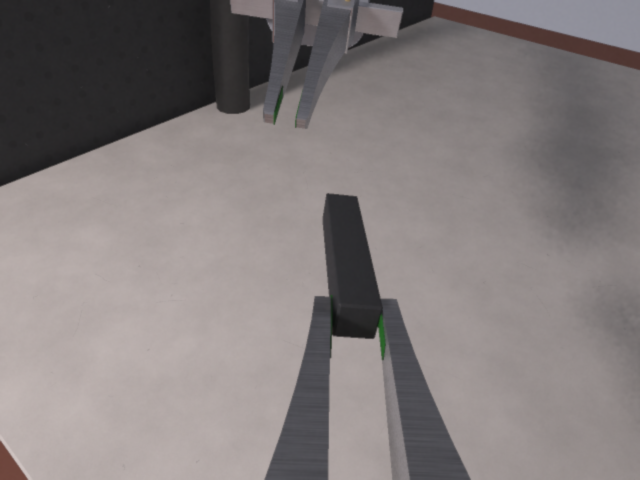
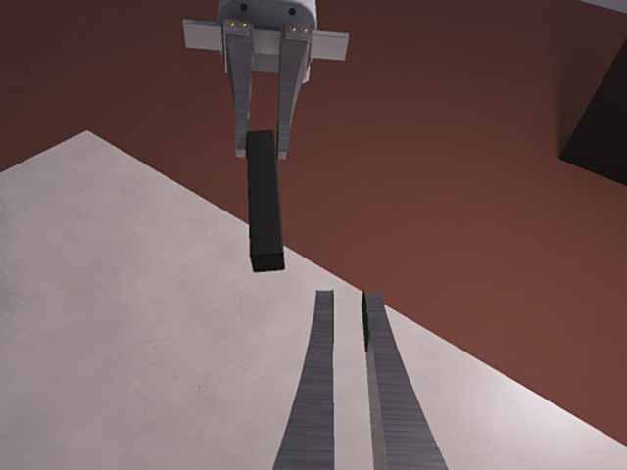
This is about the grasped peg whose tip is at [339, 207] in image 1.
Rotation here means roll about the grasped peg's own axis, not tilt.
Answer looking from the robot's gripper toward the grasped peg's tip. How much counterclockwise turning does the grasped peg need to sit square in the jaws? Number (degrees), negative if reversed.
6
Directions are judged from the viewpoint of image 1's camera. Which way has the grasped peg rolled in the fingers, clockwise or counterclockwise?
clockwise
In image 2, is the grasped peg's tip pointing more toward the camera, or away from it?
toward
